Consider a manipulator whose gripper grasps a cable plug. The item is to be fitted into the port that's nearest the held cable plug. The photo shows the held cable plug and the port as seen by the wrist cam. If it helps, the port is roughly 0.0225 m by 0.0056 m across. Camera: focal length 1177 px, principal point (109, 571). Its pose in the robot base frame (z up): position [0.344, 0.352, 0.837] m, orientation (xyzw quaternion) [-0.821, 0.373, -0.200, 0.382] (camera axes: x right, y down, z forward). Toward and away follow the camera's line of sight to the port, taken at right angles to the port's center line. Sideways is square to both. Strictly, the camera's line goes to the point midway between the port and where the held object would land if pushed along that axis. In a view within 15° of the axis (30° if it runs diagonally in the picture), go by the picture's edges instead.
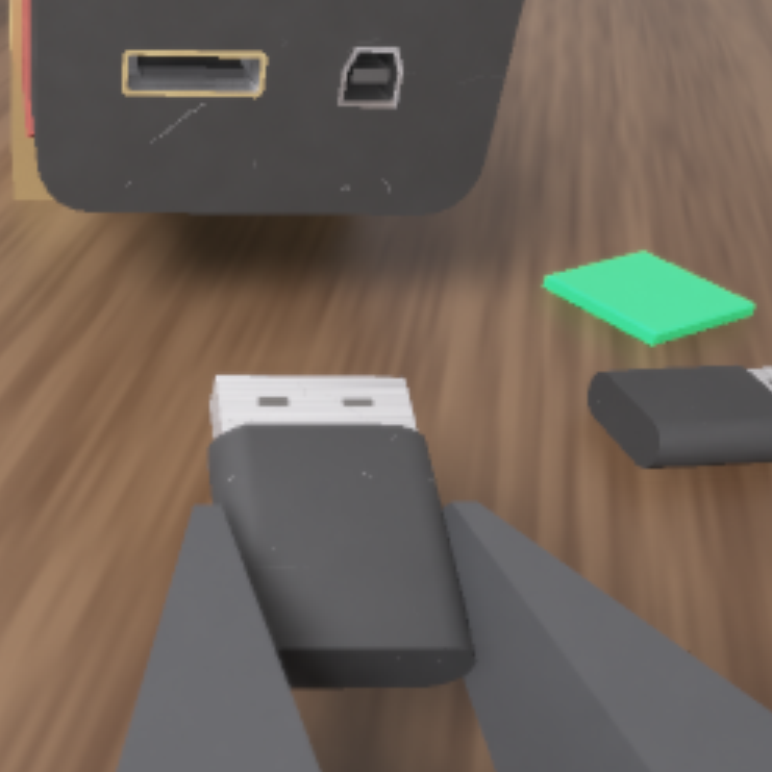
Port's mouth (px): (194, 73)
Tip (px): (306, 389)
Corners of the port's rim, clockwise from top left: (128, 55), (261, 57), (257, 92), (126, 89)
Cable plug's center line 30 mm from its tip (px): (345, 615)
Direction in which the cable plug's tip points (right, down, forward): [-0.05, -0.85, 0.52]
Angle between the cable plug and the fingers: 19 degrees
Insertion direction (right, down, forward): [-0.08, -0.63, 0.77]
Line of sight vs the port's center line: 18 degrees
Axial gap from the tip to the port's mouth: 0.0877 m
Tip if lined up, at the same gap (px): (305, 313)
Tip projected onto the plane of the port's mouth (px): (197, 131)
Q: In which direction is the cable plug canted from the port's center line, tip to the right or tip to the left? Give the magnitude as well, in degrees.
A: Right, 10 degrees
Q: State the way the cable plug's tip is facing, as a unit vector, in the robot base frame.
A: [0.68, 0.65, 0.33]
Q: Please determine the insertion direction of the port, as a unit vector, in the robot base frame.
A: [0.71, 0.70, 0.00]
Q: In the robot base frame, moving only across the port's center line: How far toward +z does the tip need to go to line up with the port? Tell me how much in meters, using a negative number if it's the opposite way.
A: 0.0096
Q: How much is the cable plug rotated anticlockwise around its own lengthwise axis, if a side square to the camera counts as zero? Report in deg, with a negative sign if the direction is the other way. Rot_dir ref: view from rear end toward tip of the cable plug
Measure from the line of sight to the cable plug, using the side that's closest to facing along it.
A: -19
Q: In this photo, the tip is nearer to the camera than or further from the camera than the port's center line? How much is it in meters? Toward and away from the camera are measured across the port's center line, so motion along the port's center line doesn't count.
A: Further, 0.0091 m
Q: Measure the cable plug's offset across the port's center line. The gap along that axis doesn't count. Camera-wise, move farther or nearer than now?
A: Nearer
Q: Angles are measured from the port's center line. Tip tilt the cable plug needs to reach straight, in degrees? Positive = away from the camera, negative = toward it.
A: +17°
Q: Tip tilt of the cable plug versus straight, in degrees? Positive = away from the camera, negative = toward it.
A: -17°
